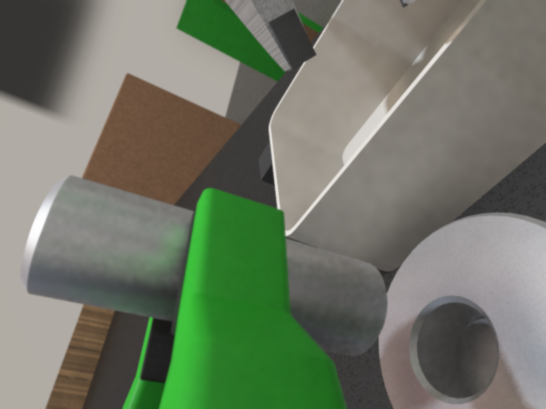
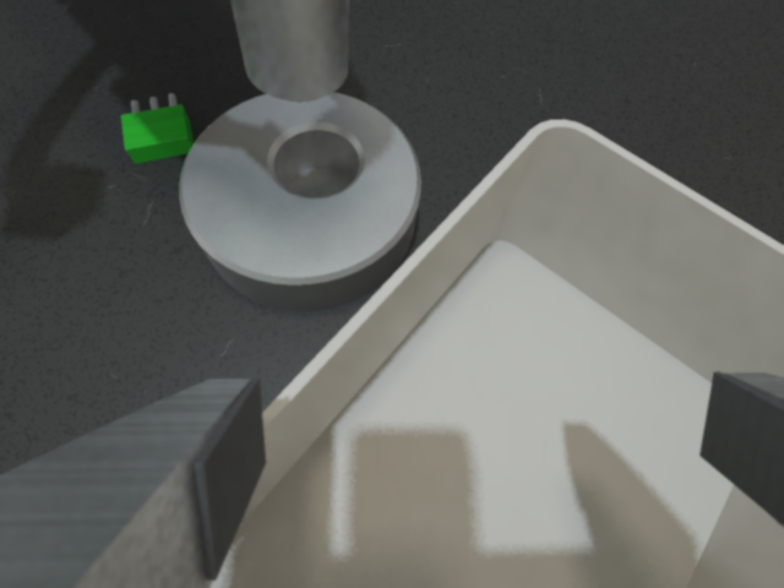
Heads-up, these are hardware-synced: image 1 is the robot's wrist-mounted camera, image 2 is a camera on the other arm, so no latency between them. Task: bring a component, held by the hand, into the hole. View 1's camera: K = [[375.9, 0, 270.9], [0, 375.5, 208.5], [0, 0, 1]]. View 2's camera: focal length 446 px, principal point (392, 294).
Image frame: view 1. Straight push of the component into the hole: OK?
No. Swing the component's back end 2° up in the image and 3° toward the camera, pivoting on its tip. Shift the component 4.1 mm down in the image and 1.4 mm away from the camera. Then slide it straight in.
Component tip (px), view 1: (361, 308)
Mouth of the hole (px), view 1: (448, 346)
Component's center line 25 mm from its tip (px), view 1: (288, 290)
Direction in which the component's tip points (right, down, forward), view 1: [0.90, 0.29, 0.33]
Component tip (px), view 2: (298, 71)
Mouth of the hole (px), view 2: (316, 159)
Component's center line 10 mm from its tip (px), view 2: (294, 38)
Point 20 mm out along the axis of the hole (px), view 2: (310, 118)
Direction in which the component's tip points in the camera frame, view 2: [-0.10, 0.44, 0.89]
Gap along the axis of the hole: 41.4 mm
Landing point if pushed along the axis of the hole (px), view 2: (314, 168)
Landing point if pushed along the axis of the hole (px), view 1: (454, 335)
